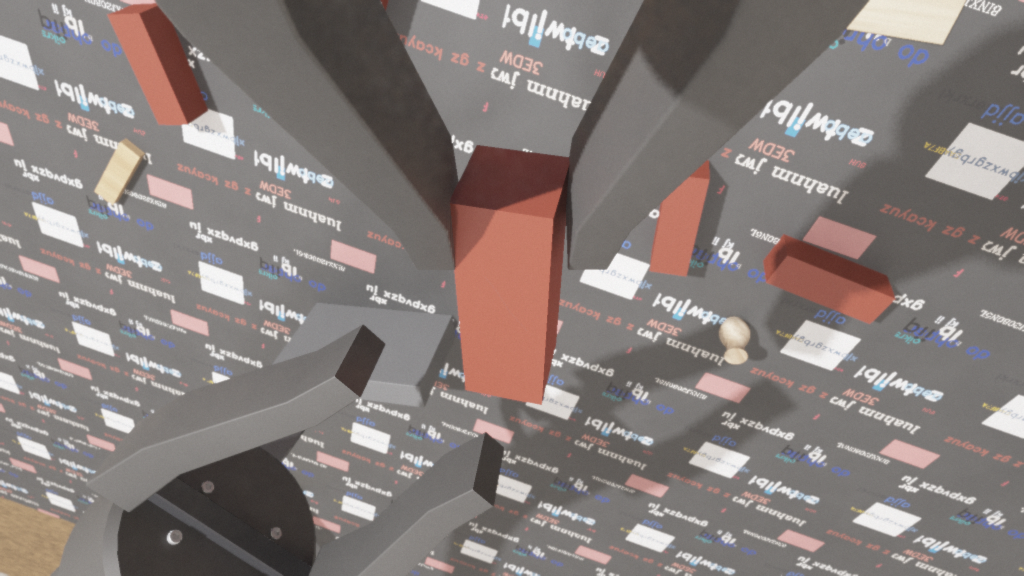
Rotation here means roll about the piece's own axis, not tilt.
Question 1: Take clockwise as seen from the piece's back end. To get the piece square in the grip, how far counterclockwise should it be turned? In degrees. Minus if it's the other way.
13
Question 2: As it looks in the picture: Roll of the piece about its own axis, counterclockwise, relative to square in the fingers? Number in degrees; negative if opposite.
-13
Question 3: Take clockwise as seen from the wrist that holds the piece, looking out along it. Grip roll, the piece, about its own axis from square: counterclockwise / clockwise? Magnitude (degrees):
clockwise, 13°
